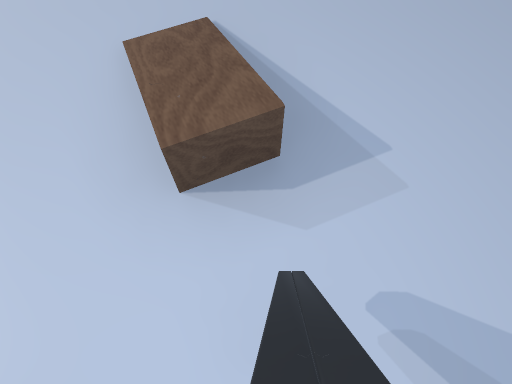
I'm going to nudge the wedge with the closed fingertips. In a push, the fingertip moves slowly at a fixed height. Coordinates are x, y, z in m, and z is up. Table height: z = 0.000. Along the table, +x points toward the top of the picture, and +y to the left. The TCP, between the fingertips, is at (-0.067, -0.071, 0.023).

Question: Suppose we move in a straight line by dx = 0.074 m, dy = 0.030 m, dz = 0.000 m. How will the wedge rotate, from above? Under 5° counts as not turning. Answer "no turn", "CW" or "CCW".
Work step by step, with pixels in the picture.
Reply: The push goes from (290, 280) to (206, 91).
In the picture, it goes mostly up.
The center of mass is at (201, 99). Projected to the push's height, it's at (197, 79).
The push's line passes through the center of mass.
Pushing up, through the center of mass, slides it with almost no turn.
Answer: no turn
